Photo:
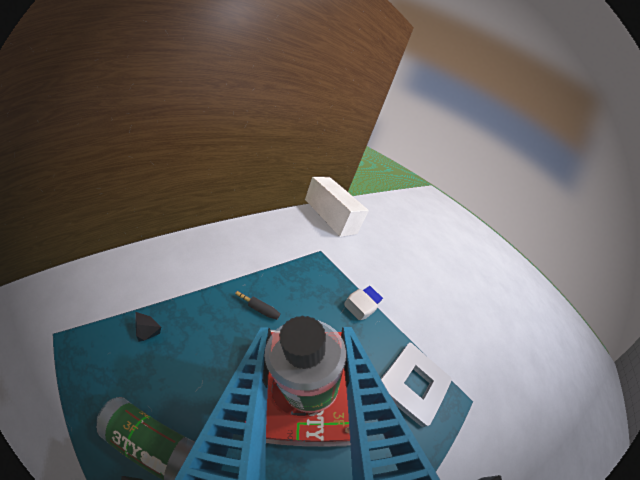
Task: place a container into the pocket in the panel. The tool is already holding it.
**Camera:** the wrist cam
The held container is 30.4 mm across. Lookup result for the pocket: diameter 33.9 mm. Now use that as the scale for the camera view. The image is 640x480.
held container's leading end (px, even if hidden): (310,388)
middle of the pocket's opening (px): (300,387)
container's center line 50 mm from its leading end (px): (305,354)
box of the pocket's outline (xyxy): [270, 361, 330, 415]
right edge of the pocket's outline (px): (330,383)
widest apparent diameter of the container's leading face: 47 px
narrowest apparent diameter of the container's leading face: 42 px
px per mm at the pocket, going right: 1.8
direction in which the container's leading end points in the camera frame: [0.01, 0.79, 0.62]
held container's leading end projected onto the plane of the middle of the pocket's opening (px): (310,388)
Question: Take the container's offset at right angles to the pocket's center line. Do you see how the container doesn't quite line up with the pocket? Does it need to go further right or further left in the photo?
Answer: It needs to go further left.
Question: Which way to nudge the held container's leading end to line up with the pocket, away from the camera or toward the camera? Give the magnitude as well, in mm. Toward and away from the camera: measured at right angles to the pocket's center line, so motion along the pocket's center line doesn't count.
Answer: away, 1 mm
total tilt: 2°
